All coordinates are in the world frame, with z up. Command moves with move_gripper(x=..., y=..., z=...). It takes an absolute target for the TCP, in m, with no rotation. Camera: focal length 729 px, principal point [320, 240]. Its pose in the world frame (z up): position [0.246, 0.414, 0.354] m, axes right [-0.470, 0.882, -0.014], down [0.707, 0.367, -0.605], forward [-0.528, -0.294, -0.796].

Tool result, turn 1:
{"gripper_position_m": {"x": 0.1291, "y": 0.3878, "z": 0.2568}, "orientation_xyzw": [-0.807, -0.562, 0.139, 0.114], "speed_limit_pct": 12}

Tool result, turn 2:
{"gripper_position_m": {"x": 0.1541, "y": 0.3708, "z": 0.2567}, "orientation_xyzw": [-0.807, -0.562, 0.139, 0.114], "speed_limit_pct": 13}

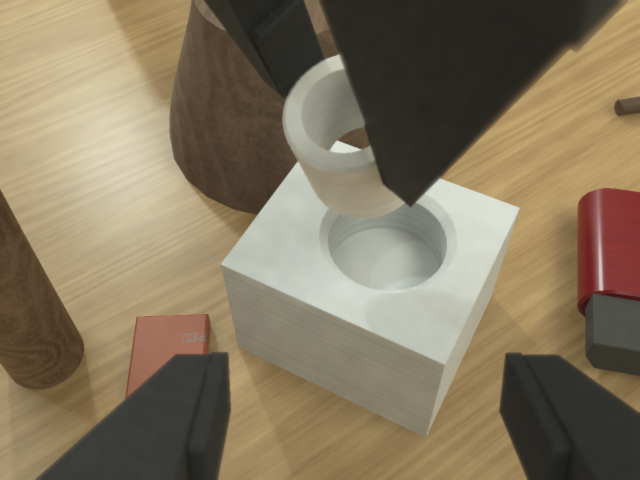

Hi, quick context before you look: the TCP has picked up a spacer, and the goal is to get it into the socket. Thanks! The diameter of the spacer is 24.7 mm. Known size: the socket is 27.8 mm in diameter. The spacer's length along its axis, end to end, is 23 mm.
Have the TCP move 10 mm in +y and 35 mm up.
move_gripper(x=0.1541, y=0.3808, z=0.2917)
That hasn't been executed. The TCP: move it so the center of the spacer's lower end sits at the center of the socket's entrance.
move_gripper(x=0.1541, y=0.3772, z=0.2357)
